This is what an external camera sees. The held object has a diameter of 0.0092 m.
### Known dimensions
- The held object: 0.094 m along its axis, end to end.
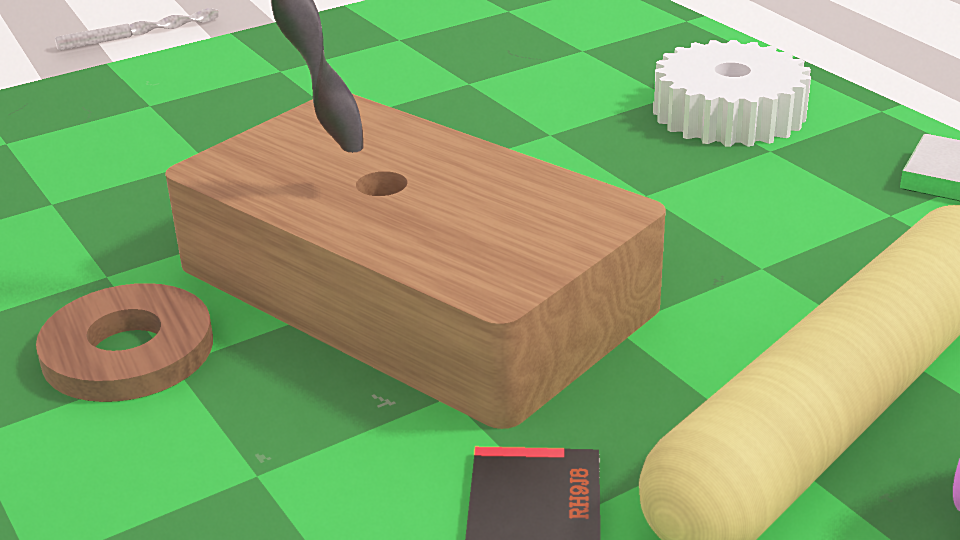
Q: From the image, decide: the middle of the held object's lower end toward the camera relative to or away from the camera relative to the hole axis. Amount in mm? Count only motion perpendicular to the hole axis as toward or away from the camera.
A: Toward, 2 mm
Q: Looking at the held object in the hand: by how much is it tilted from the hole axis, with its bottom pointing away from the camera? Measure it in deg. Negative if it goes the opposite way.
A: -4
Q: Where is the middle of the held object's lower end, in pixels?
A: (352, 146)
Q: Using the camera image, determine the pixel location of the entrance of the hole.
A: (381, 183)
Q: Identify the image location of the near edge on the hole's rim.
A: (382, 196)
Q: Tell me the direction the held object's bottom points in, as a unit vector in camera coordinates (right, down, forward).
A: [0.32, 0.82, 0.48]
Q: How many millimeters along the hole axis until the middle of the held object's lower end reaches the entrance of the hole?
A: 11 mm
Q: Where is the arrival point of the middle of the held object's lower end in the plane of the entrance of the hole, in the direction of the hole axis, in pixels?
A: (355, 189)
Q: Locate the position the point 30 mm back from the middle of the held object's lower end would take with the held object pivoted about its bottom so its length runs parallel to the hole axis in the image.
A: (340, 17)
